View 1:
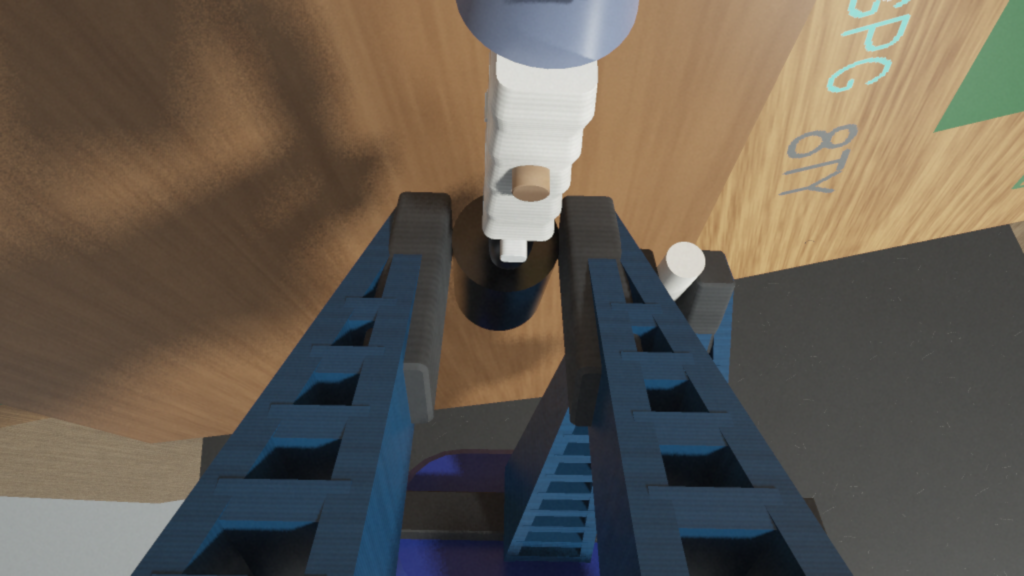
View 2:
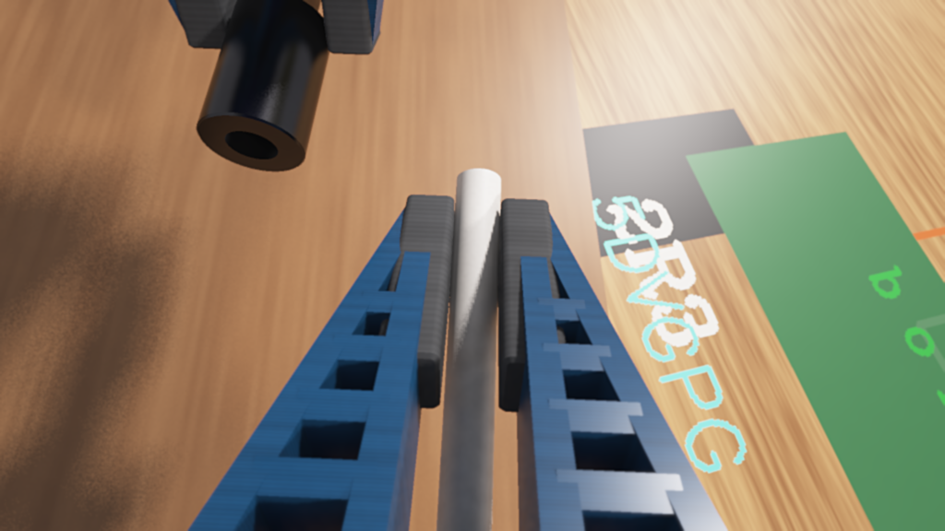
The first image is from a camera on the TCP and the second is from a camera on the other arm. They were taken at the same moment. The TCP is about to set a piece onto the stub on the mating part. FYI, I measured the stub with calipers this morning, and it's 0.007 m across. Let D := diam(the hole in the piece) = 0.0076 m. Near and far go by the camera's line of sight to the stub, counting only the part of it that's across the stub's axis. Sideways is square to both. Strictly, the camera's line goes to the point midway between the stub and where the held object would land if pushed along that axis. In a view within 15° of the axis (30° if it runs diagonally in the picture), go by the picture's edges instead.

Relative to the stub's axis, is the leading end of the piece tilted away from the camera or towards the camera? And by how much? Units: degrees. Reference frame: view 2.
away, 1 degree
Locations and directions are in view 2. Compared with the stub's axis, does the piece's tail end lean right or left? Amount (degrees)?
right, 3 degrees
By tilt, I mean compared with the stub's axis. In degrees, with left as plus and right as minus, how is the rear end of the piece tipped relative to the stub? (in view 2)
-3°
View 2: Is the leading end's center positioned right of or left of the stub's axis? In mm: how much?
left, 34 mm
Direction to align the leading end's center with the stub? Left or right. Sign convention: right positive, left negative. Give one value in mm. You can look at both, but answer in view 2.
34
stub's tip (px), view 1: (685, 259)
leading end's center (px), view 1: (498, 288)
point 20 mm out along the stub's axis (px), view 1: (723, 212)
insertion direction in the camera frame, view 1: [-0.02, 0.32, 0.95]
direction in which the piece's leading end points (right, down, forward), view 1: [-0.07, 0.31, 0.95]
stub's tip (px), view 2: (478, 180)
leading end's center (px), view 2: (251, 145)
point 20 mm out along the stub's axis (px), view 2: (482, 77)
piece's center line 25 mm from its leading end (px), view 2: (287, 16)
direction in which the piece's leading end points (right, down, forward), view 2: [-0.09, 0.93, -0.36]
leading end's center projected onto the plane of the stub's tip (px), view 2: (251, 148)
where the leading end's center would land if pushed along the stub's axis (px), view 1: (498, 289)
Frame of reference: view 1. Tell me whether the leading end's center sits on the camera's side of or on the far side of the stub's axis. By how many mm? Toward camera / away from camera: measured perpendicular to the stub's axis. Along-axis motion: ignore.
camera's side, 19 mm
